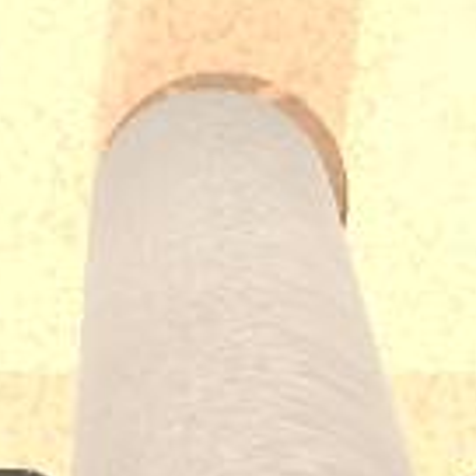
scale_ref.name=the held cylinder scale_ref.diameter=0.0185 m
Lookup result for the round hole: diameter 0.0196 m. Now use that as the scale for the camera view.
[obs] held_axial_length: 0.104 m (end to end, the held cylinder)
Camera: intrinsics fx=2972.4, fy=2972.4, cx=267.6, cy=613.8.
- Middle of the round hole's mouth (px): [221, 199]
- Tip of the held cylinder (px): [211, 210]
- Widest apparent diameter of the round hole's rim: 254 px
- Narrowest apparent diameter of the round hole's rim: 249 px
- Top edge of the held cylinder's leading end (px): [210, 89]
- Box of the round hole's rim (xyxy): [95, 72, 347, 321]
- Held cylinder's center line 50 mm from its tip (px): [230, 388]
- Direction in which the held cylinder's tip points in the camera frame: [-0.04, -0.34, 0.94]
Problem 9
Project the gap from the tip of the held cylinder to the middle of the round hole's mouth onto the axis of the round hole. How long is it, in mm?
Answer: Unclear from nearly end-on: probably 0 to 6 mm. A look from the side would settle it.
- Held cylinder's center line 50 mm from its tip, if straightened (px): [219, 388]
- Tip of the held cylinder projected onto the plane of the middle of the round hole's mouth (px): [211, 204]
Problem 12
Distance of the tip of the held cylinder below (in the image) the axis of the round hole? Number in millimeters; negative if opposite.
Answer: +0.4
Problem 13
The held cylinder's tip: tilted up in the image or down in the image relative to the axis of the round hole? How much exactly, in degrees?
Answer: 0°
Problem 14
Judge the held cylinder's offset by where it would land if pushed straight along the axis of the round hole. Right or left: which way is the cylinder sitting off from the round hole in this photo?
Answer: left
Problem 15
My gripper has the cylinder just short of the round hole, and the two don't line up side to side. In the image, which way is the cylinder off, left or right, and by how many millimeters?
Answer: Left, 0.8 mm
